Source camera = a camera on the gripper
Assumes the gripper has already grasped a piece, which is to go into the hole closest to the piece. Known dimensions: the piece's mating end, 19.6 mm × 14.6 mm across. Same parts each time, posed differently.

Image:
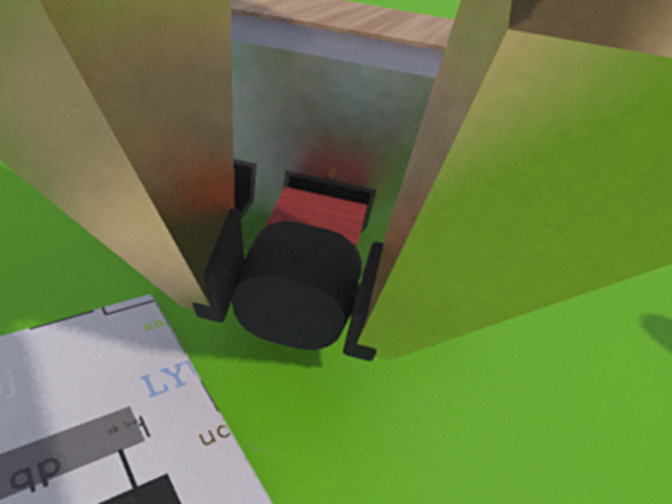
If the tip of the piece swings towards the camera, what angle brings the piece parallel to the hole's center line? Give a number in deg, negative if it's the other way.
0
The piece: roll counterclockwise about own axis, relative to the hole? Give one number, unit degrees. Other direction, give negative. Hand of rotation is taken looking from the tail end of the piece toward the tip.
0
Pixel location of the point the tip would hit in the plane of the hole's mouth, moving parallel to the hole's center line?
(324, 211)

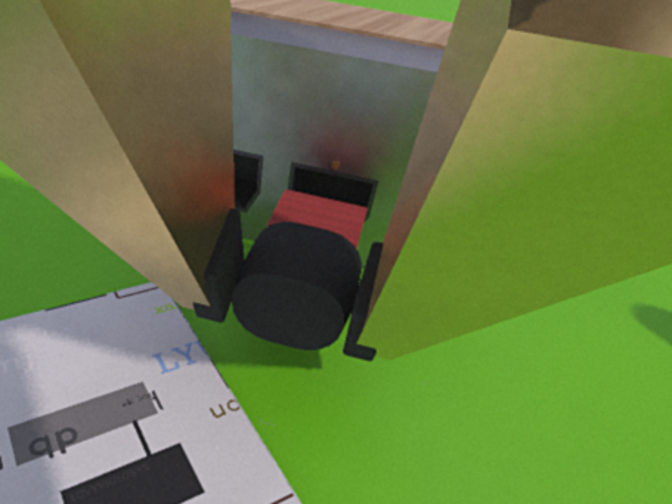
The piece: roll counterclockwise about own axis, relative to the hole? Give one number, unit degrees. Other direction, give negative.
0
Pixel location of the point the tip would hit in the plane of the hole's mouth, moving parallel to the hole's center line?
(329, 202)

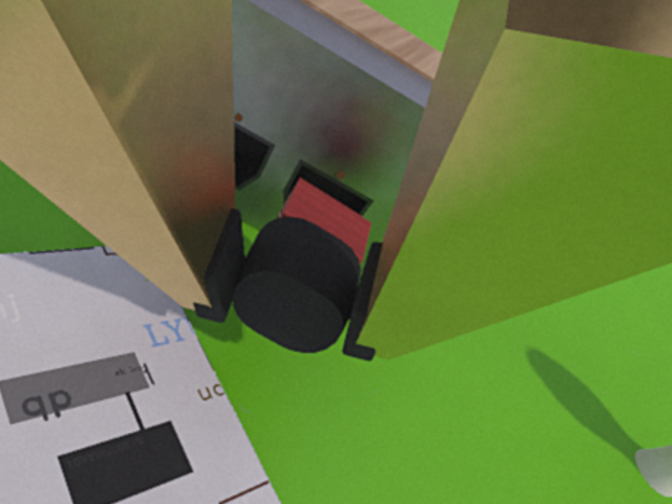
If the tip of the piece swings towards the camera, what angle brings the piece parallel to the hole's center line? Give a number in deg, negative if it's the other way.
1
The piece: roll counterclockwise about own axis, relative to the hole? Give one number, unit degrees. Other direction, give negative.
-2
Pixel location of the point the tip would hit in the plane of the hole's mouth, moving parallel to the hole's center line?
(330, 188)

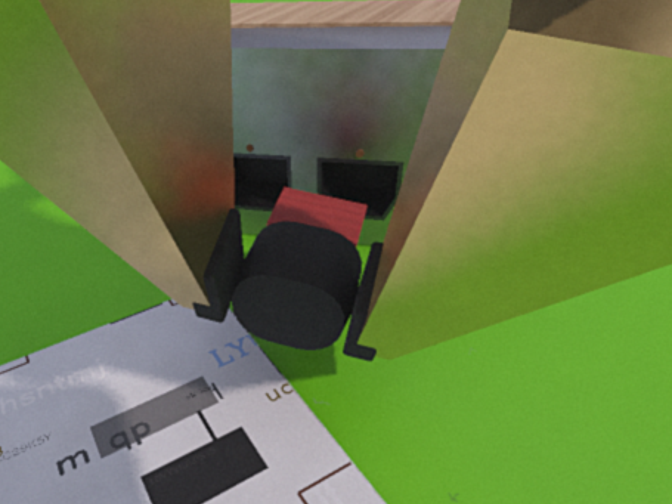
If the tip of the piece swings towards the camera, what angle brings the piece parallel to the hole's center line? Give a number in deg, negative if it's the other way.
0
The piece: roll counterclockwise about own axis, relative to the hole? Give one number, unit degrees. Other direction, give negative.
-9
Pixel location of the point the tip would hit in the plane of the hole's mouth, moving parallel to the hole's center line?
(335, 182)

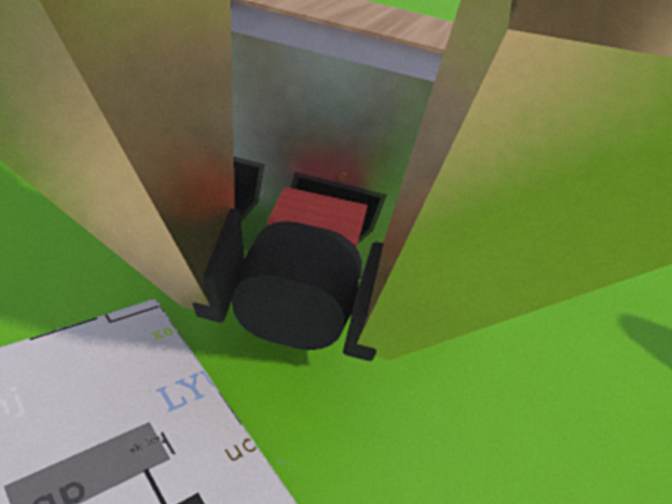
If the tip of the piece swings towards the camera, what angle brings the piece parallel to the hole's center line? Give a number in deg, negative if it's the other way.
1
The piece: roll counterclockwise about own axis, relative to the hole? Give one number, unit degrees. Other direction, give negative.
4
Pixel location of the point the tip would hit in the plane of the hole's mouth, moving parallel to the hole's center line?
(322, 214)

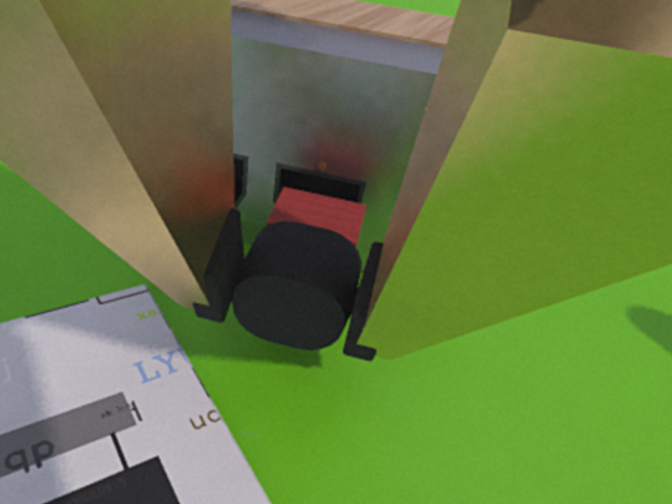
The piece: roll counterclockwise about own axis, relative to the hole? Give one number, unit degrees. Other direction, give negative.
0
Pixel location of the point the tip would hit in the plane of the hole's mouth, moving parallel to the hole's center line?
(326, 205)

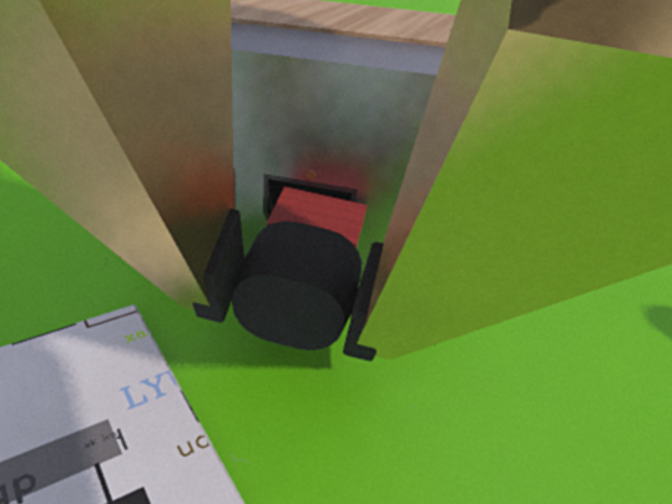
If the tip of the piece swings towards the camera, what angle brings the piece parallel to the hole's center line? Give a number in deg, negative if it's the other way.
0
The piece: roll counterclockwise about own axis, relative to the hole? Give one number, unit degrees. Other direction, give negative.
-3
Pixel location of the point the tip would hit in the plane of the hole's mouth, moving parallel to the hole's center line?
(322, 218)
